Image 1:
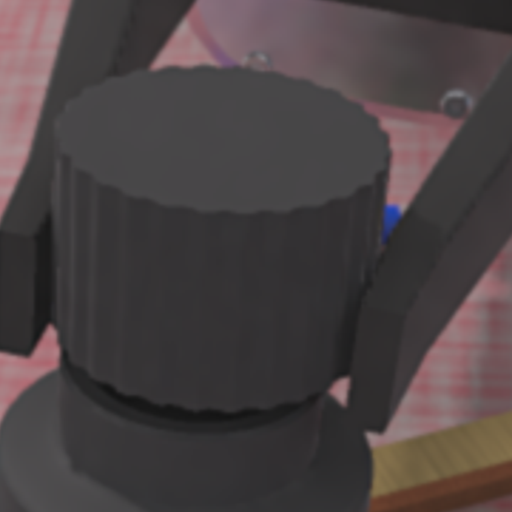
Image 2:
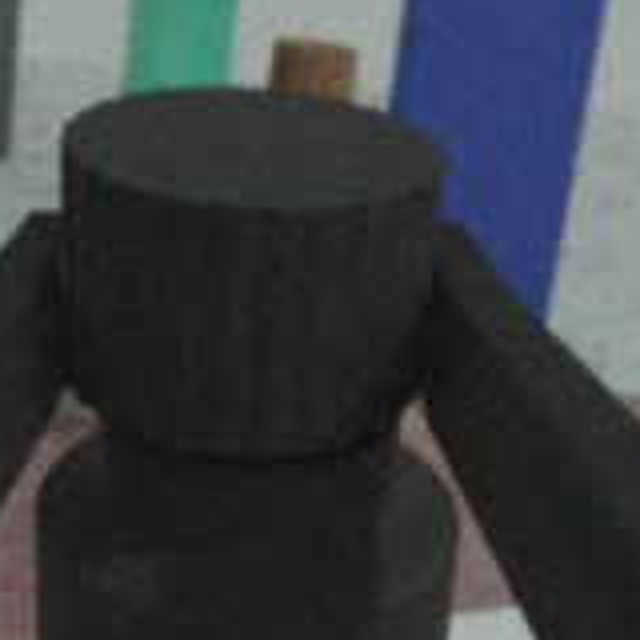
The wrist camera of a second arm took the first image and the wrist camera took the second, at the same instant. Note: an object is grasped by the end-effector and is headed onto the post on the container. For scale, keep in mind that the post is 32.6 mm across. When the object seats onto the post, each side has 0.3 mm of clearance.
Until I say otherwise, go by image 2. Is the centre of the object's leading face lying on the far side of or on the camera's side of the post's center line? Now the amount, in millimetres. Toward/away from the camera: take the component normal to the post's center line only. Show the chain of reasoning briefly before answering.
Image 2: leading end at (239, 363), post at (252, 393)
Image 1: leading end at (211, 324), post at (193, 359)
Let g be the gap along the axis, d the offset away from image 2's camera, and s the offset to the right in image 2
s ≈ -1.6 mm
In image 2 it looks 3.1 mm out along the axis: 0.89 g + 0.46 d = 3.1
In image 1 it looks 4.4 mm out along the axis: 0.84 g - 0.54 d + 0.12 s = 4.4
Solving: g = 4.4 mm, d = -1.7 mm
Answer: 1.7 mm to the camera's side
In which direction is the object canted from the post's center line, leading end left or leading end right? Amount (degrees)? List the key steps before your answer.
Leading end at (239, 363)
20 mm back along its center line: (251, 188)
If it were straight, that would be at (246, 186)
The difference has a component of 4.6 px right
At about 9.84 px/mm, that's 4.6 / 9.84 = 0.5 mm
Its rear end leans asin(0.5 / 20) = 1° that way, so its leading end points left
Answer: 1° left
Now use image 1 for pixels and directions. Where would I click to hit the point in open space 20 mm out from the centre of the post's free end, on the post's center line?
(204, 215)
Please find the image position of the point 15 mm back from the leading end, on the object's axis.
(218, 213)
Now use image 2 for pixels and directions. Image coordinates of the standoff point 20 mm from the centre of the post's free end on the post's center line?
(260, 221)
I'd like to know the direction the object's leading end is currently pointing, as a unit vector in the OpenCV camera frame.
[-0.06, 0.92, 0.38]
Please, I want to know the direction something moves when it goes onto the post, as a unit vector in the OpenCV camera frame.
[-0.04, 0.93, 0.36]
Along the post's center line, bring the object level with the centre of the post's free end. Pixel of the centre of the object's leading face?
(237, 399)
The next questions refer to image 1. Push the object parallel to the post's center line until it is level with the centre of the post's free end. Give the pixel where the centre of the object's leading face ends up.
(209, 354)
